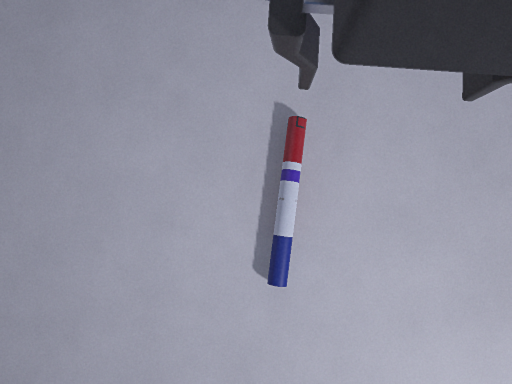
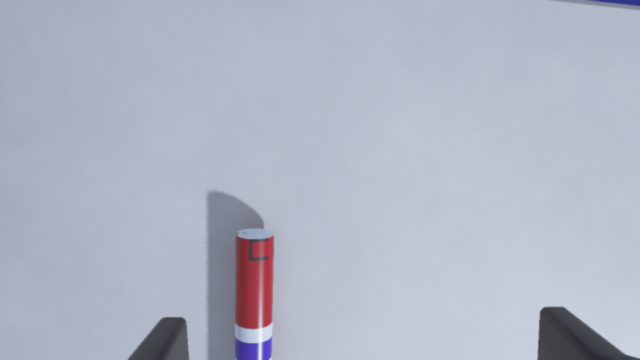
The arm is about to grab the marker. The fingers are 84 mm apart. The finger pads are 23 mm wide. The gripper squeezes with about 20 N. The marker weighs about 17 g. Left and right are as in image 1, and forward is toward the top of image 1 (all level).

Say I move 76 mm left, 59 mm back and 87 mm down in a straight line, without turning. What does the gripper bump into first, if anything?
Nothing
